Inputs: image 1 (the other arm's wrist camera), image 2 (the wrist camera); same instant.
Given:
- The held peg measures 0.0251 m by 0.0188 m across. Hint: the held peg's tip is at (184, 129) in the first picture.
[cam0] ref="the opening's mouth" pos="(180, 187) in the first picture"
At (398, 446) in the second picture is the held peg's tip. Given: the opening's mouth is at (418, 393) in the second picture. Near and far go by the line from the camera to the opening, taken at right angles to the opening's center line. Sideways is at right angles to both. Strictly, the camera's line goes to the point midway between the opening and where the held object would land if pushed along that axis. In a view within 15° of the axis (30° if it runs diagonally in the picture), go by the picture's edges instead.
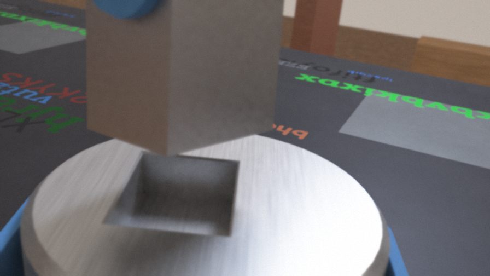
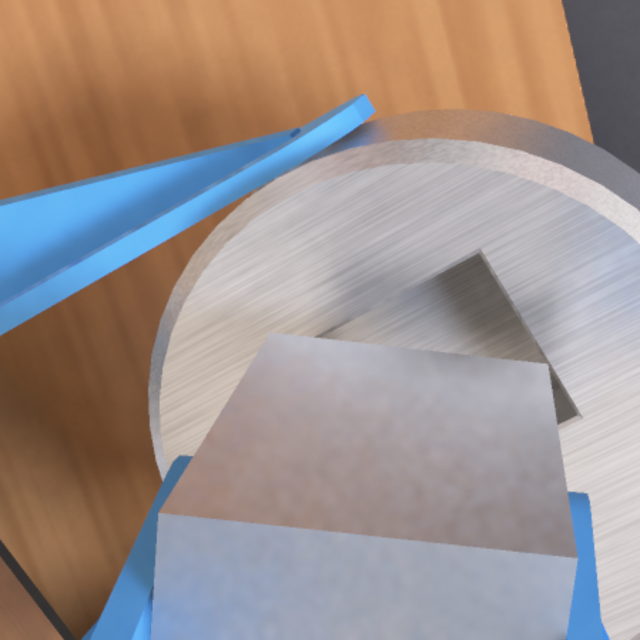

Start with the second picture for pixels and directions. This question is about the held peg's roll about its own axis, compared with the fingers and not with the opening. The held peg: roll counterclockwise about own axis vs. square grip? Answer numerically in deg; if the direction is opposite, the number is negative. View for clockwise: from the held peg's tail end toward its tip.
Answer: -1.2

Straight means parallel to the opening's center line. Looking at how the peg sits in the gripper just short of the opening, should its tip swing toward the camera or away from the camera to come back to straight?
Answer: Its tip should swing 7.9° toward the camera.

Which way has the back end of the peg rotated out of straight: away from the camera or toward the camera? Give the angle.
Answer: Toward the camera, 7.9°

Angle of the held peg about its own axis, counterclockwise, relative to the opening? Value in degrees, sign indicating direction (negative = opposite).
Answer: -37.2

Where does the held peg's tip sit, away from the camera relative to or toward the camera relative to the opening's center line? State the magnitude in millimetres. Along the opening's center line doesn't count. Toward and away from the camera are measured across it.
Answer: 0.2 mm away

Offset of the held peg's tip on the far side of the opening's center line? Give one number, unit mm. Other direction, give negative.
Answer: 0.2
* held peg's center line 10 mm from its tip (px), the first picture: (186, 70)
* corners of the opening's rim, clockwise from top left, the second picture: (261, 370), (478, 254), (577, 417), (363, 521)
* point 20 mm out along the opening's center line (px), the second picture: (378, 488)
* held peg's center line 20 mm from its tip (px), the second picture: (381, 539)
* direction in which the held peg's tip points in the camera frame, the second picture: [-0.01, -0.23, 0.97]
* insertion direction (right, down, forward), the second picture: [0.11, -0.33, 0.94]
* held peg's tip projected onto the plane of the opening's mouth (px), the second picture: (419, 395)
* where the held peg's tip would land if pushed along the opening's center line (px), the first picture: (181, 188)
